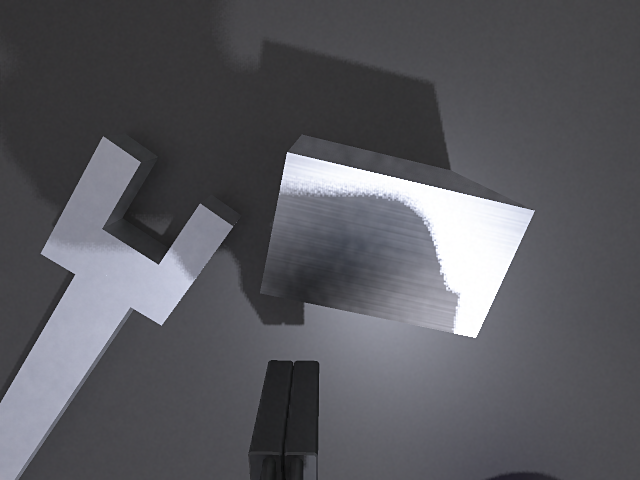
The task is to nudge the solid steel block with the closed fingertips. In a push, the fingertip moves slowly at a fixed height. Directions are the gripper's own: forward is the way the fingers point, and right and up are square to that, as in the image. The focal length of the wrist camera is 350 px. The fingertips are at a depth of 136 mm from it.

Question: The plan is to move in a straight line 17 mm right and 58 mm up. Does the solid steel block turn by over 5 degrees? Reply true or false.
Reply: true

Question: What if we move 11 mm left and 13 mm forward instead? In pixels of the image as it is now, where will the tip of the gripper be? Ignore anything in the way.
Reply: (269, 361)

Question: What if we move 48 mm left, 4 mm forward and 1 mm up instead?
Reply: (174, 374)

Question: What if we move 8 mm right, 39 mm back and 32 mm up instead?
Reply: (311, 400)
